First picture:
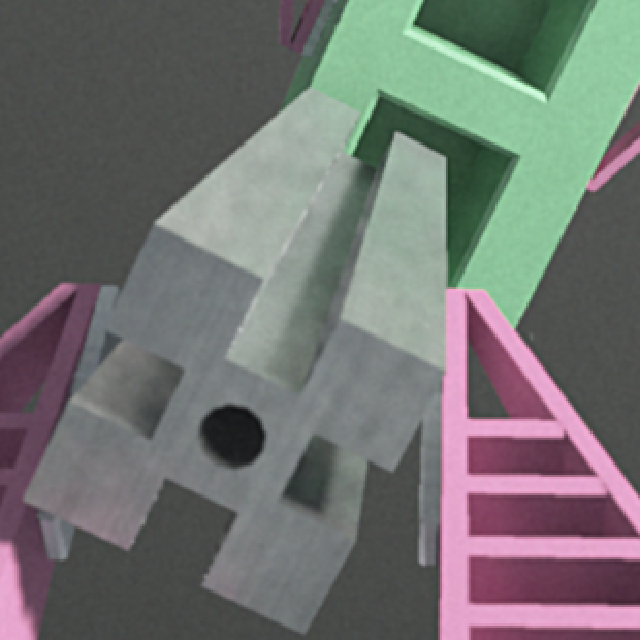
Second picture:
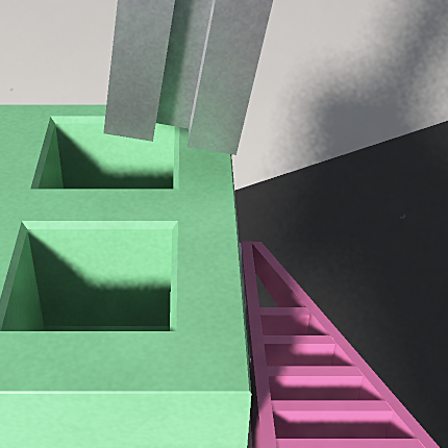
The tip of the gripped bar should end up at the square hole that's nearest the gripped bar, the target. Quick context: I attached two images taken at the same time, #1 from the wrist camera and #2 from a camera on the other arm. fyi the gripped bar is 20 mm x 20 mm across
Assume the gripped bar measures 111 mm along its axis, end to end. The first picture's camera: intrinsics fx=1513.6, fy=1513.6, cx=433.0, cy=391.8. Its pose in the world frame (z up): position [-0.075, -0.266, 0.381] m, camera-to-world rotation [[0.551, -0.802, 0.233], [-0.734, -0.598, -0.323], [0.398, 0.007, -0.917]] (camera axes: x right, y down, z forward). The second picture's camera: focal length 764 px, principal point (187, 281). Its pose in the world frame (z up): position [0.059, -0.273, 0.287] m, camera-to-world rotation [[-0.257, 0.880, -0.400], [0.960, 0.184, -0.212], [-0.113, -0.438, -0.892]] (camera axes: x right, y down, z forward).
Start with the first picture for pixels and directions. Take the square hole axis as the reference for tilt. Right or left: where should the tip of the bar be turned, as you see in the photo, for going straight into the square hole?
left
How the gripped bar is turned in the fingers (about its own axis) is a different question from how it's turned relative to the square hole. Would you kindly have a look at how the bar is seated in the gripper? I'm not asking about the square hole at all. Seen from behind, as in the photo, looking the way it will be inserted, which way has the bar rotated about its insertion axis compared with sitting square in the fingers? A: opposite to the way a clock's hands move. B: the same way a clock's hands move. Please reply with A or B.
B
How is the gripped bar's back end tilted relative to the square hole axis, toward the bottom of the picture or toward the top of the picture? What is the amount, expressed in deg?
up, 4 degrees
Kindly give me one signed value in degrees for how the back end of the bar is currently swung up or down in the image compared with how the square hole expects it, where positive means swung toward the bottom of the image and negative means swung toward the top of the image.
-4°
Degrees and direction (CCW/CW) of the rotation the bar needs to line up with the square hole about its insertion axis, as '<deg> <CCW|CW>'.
2 CCW
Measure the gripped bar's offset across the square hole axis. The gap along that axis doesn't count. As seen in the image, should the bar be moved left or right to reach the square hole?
Right
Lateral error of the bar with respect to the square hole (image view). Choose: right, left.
Left
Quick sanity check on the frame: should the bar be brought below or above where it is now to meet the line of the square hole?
Below
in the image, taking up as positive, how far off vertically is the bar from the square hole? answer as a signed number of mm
+2.4 mm
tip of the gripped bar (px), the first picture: (344, 189)
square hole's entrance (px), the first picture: (415, 195)
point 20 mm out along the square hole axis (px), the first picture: (436, 229)
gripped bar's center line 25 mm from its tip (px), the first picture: (330, 219)
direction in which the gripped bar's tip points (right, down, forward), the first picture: [0.01, -0.27, 0.96]
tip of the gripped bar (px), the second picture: (173, 112)
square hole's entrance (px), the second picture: (110, 150)
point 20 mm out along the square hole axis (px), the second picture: (100, 29)
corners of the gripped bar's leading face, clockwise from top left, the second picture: (117, 73), (234, 93), (236, 155), (103, 133)
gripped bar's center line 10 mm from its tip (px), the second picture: (183, 53)
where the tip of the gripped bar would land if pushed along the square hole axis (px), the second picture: (173, 142)
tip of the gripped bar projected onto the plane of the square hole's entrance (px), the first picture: (340, 181)
